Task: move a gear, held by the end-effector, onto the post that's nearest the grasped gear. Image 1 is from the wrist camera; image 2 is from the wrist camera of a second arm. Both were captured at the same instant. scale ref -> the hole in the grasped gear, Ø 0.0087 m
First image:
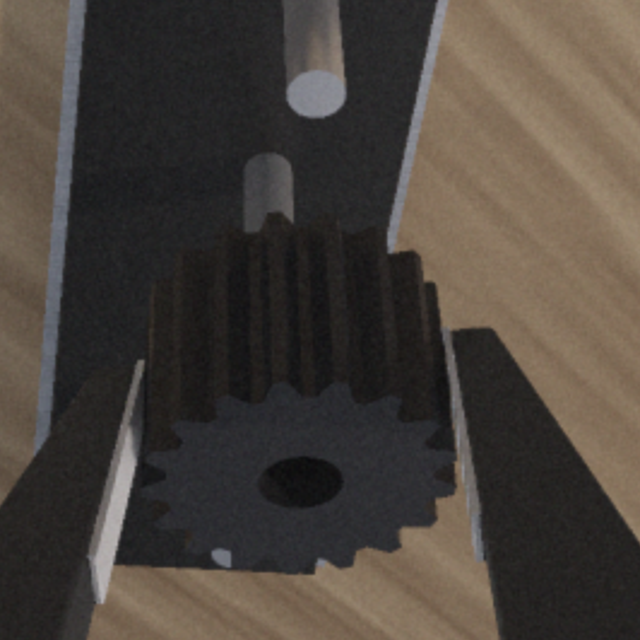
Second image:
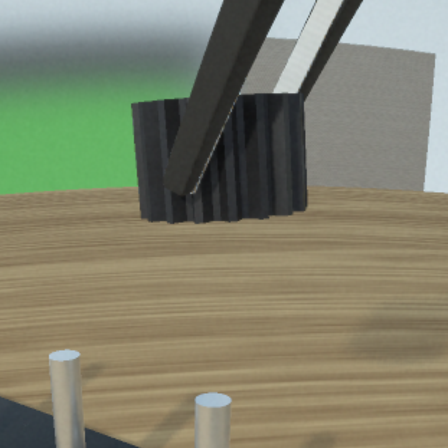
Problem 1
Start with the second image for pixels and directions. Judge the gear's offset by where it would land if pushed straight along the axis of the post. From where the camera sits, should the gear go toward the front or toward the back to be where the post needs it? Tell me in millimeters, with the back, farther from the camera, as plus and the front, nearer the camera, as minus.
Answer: -3.8 mm
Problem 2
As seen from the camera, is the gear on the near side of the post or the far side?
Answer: far
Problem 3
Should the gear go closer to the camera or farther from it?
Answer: Closer
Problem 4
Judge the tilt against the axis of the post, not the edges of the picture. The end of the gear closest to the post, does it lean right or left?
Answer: It leans right.
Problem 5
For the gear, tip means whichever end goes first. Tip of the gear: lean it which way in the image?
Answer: Left
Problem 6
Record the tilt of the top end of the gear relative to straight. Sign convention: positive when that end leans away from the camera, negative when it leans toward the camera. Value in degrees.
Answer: 2°
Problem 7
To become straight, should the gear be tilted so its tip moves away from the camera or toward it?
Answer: It should be tilted so its tip moves away from the camera.
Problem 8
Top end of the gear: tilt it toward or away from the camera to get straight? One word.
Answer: toward
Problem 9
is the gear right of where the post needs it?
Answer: yes
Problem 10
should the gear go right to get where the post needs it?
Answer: no
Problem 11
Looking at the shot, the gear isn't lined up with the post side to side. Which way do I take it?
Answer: Left
